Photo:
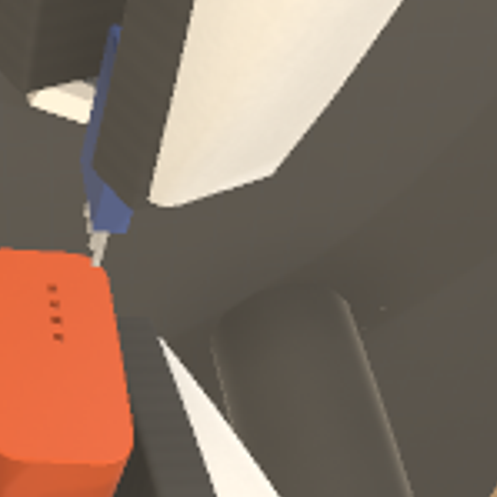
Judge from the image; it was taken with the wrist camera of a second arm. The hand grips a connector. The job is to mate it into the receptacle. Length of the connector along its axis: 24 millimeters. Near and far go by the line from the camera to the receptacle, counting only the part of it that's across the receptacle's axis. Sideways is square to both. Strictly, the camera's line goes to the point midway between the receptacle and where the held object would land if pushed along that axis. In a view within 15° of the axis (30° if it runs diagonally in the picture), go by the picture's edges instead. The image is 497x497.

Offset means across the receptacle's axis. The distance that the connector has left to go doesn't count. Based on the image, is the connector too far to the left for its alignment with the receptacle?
No
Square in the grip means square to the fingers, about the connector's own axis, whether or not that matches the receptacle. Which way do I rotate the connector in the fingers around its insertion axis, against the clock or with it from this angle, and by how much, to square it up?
Against the clock, 28°
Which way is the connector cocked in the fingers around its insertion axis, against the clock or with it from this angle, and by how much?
With the clock, 28°
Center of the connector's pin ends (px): x=91, y=239
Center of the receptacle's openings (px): x=55, y=311
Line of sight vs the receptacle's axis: 45°
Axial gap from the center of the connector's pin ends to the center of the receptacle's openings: 12 mm
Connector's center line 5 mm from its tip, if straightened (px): x=100, y=204
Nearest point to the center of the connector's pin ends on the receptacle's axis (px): x=73, y=237
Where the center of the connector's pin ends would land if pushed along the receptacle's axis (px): x=71, y=312
